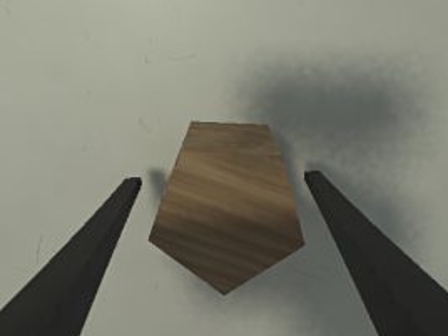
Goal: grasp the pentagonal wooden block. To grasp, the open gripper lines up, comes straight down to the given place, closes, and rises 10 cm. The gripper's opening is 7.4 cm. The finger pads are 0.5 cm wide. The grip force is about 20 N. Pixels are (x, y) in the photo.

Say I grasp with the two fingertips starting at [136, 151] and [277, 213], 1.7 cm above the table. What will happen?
A finger hits the pentagonal wooden block on the way in.
